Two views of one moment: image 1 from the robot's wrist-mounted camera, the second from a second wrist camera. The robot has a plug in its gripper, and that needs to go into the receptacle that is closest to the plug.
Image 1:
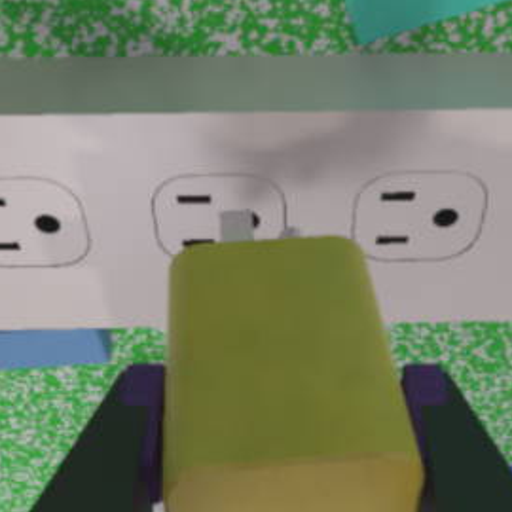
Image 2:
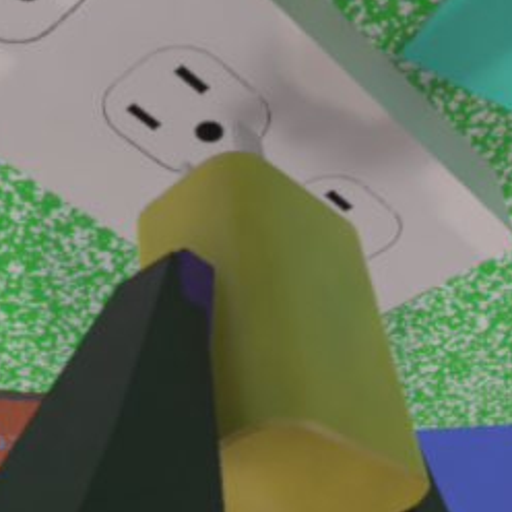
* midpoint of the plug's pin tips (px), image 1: [261, 235]
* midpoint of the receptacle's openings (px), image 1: [220, 221]
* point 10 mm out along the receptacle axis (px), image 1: [218, 253]
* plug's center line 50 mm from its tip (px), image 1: [285, 434]
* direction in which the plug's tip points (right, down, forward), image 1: [-0.09, -0.65, 0.76]
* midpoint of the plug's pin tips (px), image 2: [239, 163]
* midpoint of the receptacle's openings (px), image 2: [187, 114]
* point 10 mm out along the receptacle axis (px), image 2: [185, 150]
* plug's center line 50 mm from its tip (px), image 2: [279, 400]
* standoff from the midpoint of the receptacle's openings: 10 mm
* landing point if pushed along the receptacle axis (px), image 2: [238, 128]
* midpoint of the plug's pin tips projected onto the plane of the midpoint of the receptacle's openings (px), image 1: [261, 204]
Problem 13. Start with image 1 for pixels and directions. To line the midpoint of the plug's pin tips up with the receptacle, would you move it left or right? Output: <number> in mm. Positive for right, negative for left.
-9
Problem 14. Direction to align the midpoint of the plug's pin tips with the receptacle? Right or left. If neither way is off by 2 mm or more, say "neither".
left
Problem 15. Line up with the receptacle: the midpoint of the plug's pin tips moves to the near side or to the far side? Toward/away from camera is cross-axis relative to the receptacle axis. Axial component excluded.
far side
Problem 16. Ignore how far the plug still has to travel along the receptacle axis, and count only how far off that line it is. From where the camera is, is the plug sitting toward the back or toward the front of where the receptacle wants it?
front
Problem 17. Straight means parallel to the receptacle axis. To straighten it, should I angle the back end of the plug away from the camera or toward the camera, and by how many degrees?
Away from the camera, 5 degrees
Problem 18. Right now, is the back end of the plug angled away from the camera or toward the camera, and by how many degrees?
Toward the camera, 5 degrees
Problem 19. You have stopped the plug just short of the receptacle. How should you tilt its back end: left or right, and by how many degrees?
Left, 4°
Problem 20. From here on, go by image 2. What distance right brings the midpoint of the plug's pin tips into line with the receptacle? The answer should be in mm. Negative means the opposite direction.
-10
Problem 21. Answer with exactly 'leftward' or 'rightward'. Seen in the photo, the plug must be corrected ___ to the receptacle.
leftward
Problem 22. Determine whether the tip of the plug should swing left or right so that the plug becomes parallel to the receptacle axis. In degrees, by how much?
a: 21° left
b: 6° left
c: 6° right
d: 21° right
c
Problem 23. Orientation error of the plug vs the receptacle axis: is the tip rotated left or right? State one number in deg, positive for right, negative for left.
-6
